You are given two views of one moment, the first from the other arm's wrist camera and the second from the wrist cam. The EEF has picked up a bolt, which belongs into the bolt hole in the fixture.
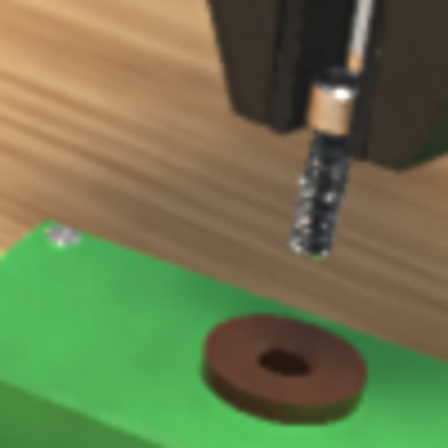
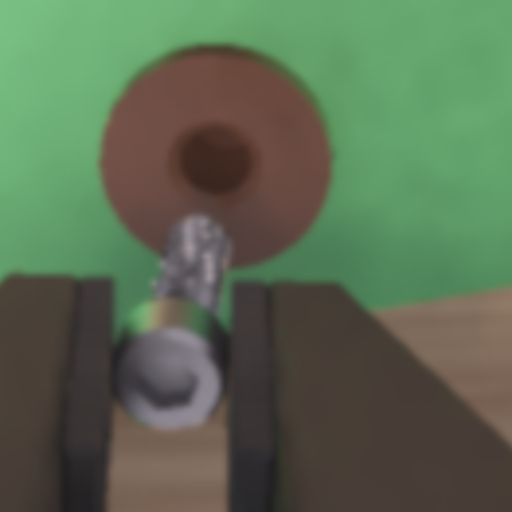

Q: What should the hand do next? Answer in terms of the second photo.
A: It's lined up and straight, so slide it straight in.
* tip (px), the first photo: (309, 247)
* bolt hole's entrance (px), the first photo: (285, 357)
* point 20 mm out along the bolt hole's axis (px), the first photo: (317, 211)
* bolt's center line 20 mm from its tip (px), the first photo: (345, 90)
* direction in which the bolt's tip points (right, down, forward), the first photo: [-0.07, 0.86, 0.51]
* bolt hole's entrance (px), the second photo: (214, 165)
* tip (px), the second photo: (198, 244)
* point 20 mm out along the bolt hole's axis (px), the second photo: (191, 272)
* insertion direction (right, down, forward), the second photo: [0.10, -0.32, 0.94]
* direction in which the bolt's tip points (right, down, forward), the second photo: [0.10, -0.32, 0.94]
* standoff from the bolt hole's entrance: 15.2 mm
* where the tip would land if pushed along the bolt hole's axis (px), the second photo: (214, 166)
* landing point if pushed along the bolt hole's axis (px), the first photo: (285, 357)
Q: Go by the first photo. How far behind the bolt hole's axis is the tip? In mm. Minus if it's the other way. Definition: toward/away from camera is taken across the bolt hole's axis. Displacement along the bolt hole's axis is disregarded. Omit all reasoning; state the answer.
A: 0.0
